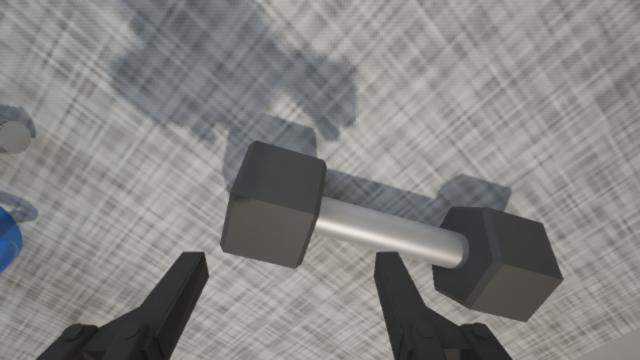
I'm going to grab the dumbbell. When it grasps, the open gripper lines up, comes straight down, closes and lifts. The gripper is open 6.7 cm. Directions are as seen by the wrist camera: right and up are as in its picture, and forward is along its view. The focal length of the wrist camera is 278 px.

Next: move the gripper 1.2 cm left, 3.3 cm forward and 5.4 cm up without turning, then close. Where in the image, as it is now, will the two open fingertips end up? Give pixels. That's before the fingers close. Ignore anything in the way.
(210, 140) and (339, 141)

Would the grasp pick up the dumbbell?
No

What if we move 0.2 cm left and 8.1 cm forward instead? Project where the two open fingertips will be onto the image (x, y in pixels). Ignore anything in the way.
(251, 228) and (348, 228)

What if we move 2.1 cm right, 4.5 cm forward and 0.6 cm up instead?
(277, 228) and (396, 228)

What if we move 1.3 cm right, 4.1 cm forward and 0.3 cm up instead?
(261, 235) and (384, 235)

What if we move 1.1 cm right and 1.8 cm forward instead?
(246, 252) and (391, 252)

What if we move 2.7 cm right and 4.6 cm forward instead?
(288, 239) and (407, 239)

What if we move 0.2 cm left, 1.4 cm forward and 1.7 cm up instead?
(215, 217) and (363, 217)

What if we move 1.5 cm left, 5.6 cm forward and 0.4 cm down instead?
(219, 243) and (330, 243)
